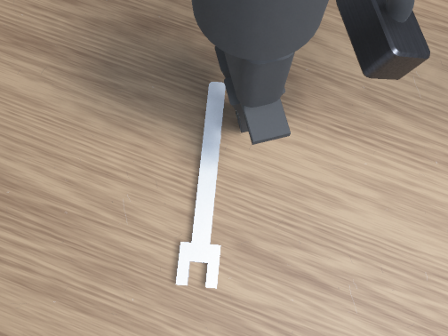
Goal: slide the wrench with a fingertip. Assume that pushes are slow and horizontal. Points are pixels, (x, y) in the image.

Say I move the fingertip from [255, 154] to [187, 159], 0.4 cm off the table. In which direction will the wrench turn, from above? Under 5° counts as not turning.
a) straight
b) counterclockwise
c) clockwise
b
